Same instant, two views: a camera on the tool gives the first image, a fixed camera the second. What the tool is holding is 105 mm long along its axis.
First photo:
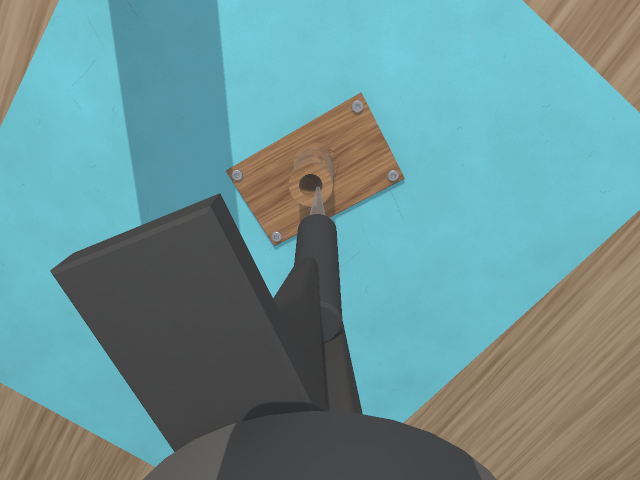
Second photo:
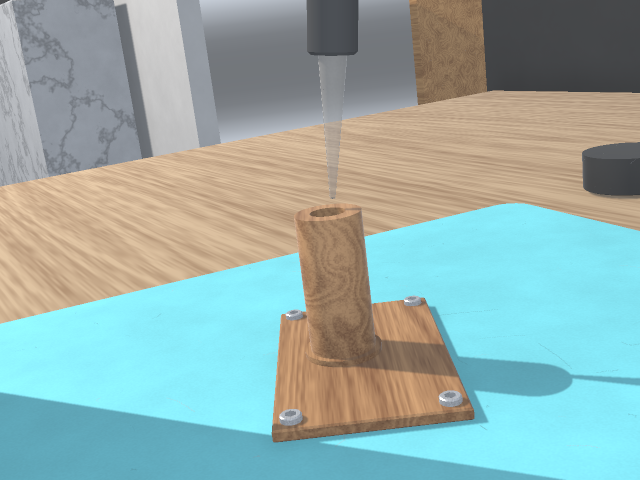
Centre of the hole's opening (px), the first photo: (310, 185)
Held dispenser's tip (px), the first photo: (318, 188)
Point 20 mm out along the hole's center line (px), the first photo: (308, 197)
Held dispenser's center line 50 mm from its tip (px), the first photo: (317, 235)
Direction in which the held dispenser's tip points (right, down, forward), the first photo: [0.00, -0.47, 0.88]
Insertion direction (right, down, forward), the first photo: [0.04, -0.38, 0.93]
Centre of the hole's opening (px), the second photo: (327, 212)
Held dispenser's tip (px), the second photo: (332, 198)
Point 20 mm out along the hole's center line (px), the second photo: (320, 151)
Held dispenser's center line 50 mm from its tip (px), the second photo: (332, 40)
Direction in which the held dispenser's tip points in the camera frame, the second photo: [0.01, 0.96, 0.28]
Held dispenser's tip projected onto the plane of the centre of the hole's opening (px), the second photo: (333, 209)
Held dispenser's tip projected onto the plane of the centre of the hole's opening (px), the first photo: (318, 186)
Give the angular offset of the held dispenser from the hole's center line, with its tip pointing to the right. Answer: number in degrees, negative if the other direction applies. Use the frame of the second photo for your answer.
-6
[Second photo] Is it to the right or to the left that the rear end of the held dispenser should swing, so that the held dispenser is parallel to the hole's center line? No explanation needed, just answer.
Left
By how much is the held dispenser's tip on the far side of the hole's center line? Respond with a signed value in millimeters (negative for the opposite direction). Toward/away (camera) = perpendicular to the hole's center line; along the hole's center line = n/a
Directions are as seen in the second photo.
+3
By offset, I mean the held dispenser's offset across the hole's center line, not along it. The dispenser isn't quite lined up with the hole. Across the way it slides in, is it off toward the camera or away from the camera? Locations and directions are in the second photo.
away
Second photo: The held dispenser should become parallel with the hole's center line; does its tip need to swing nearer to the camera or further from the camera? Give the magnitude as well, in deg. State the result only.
Nearer, 1°
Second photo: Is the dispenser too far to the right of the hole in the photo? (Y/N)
Y
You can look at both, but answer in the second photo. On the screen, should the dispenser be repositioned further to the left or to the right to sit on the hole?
It should be repositioned further to the left.
